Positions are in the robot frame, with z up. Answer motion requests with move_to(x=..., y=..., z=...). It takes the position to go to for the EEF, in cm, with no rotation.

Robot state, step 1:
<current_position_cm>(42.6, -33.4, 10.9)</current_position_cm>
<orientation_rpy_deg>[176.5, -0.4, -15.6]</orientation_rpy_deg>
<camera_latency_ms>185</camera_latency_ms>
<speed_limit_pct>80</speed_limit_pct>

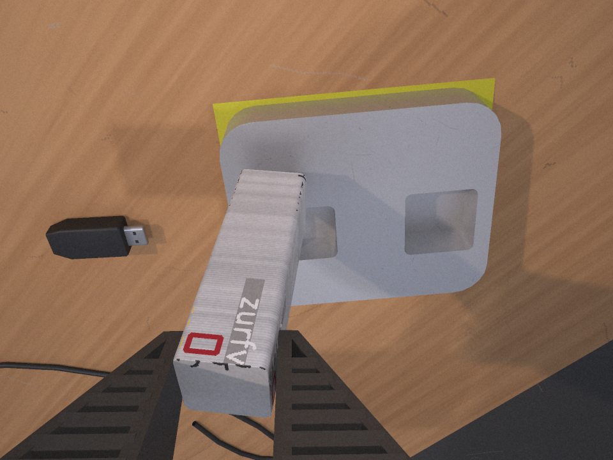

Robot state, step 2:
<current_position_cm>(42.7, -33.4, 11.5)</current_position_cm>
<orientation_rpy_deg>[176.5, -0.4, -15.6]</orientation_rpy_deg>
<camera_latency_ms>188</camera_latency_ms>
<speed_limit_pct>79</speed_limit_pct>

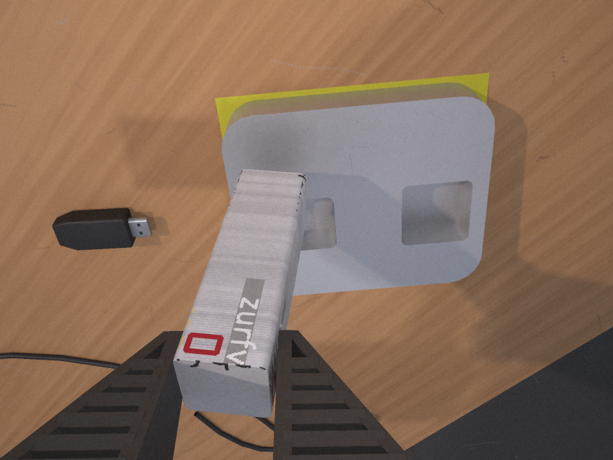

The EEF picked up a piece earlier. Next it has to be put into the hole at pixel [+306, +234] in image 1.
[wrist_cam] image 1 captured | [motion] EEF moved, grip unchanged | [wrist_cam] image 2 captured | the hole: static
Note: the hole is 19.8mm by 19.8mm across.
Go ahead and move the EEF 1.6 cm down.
move_to(x=42.7, y=-33.4, z=9.9)

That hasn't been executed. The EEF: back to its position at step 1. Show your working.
Now at (42.7, -33.4, 11.5)
Move by (-0.1, 0.0, -0.6)
x: 42.7 - 0.1 = 42.6
y: -33.4 + 0.0 = -33.4
z: 11.5 - 0.6 = 10.9
Answer: move_to(x=42.6, y=-33.4, z=10.9)
